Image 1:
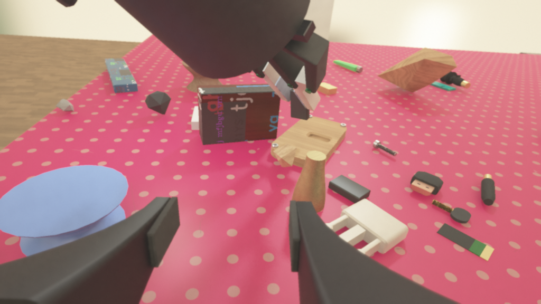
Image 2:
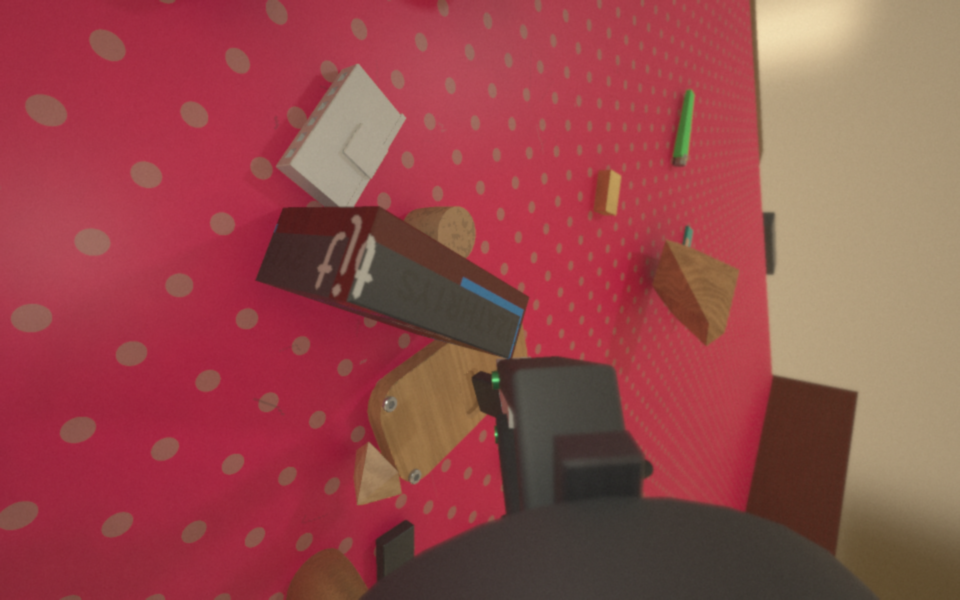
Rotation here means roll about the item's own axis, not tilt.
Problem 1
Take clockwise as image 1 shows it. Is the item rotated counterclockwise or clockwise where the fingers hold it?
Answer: counterclockwise
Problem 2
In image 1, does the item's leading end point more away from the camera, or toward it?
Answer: away
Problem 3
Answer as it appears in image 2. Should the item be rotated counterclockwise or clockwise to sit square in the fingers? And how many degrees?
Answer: 11° clockwise
